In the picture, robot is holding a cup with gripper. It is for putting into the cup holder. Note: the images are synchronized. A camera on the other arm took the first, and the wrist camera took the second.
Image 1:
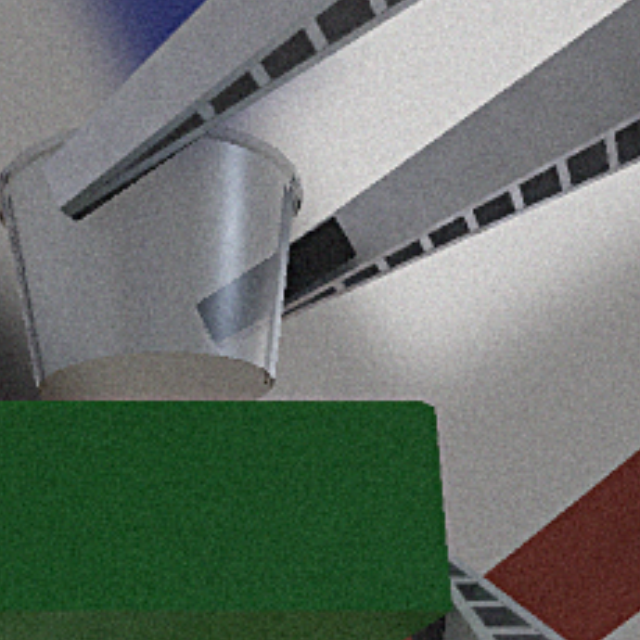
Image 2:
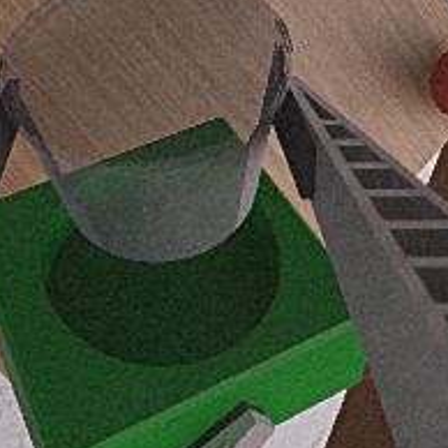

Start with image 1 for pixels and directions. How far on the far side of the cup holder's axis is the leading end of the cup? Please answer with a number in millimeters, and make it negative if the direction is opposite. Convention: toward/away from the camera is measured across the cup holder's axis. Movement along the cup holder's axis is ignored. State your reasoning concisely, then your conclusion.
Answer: Image 1: leading end at [156, 389], cup holder at [187, 475]
Image 2: leading end at [159, 179], cup holder at [159, 250]
Let g be the gap along the axis, d the offset away from image 1's camera, and s the offset to the right in image 1
s ≈ -5.9 mm
In image 1 it looks 15.9 mm out along the axis: 0.96 g - 0.27 d = 15.9
In image 2 it looks -0.1 mm across the axis (right is positive): 0.88 d + 0.48 s = -0.1
Solving: g = 17.4 mm, d = 3.1 mm
Final answer: +3.1
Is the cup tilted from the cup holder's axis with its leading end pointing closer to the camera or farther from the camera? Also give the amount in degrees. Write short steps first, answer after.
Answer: Leading end at [156, 389]
30 mm back along its center line: [150, 240]
If it were straight, that would be at [158, 245]
The difference has a component of 6.0 px closer to the camera
At about 2.56 px/mm, that's 6.0 / 2.56 = 2.3 mm
Its rear end leans asin(2.3 / 30) = 4° that way, so its leading end points farther from the camera
Final answer: Farther, 4°
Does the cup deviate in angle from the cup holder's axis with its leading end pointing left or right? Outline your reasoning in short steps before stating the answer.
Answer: Leading end at [156, 389]
30 mm back along its center line: [150, 240]
If it were straight, that would be at [158, 245]
The difference has a component of 7.2 px left
At about 5.16 px/mm, that's 7.2 / 5.16 = 1.4 mm
Its rear end leans asin(1.4 / 30) = 3° that way, so its leading end points right
Final answer: Right
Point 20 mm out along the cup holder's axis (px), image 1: [188, 370]
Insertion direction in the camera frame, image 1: [0.00, 0.94, -0.33]
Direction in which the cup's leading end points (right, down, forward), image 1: [0.04, 0.97, -0.25]
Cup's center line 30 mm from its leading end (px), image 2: [146, 82]
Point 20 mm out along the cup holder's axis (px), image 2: [160, 194]
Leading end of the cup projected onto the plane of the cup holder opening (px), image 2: [159, 226]
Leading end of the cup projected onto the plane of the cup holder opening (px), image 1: [155, 480]
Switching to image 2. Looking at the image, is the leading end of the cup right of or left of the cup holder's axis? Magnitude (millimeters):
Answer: Left, 0.1 mm
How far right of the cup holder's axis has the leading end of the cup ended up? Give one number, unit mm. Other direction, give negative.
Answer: -0.1
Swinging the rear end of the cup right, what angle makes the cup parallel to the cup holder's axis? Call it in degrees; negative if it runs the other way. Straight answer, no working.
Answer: +5
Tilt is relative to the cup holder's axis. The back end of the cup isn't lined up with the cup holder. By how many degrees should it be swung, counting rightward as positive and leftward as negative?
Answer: +5°
